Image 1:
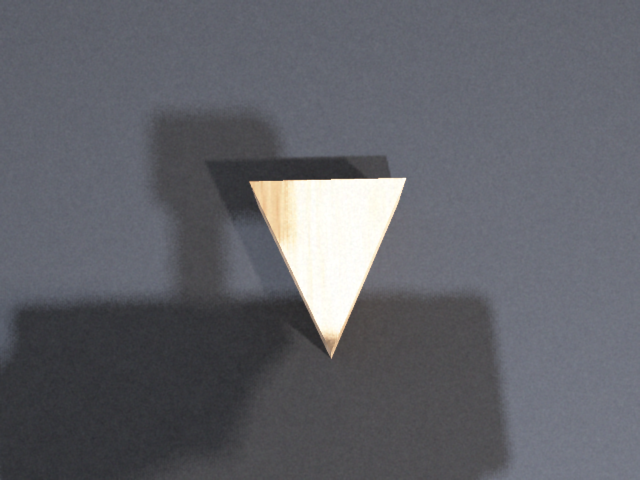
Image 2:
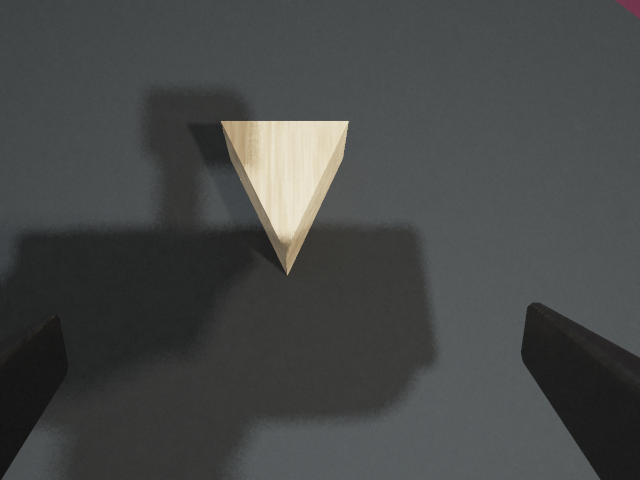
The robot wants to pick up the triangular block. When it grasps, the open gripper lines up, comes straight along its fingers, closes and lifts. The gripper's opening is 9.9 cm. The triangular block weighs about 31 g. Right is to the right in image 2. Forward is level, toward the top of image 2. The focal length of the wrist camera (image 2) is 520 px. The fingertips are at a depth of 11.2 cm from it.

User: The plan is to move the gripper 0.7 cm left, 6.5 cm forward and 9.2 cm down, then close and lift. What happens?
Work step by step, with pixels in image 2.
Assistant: Open fingertips: [168, 224] and [401, 220]
Their height above the table: 1.7 cm
Way in: clear.
The fingers overlap it by 2.3 cm from their tips.
Width at the pads: 2.0 cm
Once gripped, the pads press on it about 25° from head-on.
Weight: about 31 g
Center of mass: [286, 179]
The pads can hold that.
Answer: It's held firmly, and lifts cleanly.

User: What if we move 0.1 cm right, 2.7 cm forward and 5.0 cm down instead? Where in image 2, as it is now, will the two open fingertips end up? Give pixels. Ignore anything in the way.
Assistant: [149, 284] and [456, 277]

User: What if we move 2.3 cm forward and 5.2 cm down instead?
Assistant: [145, 299] and [451, 292]
